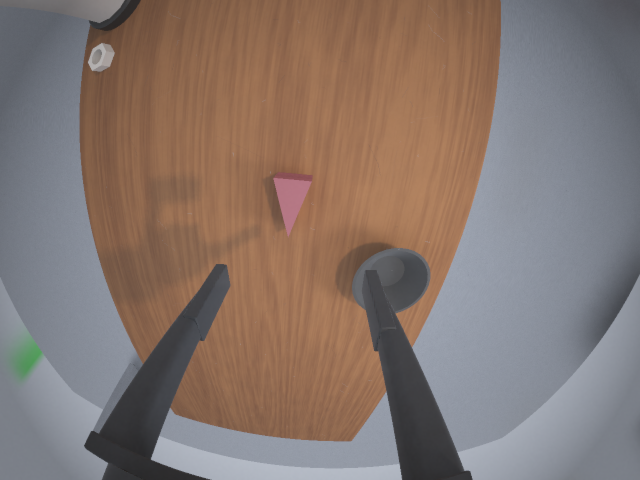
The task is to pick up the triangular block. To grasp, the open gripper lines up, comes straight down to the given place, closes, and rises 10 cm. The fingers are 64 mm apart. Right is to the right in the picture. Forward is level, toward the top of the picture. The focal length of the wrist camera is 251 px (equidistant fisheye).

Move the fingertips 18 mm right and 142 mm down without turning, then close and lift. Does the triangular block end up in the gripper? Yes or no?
No

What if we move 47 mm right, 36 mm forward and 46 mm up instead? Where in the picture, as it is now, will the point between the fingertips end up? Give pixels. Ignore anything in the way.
(454, 260)

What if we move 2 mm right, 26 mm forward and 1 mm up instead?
(296, 228)

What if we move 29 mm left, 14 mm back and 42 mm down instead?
(256, 258)

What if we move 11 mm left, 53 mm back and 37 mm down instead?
(288, 310)

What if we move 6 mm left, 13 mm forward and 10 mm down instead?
(282, 244)

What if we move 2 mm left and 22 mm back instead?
(292, 313)

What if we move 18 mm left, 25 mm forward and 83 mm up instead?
(152, 414)

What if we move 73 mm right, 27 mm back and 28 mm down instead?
(415, 287)
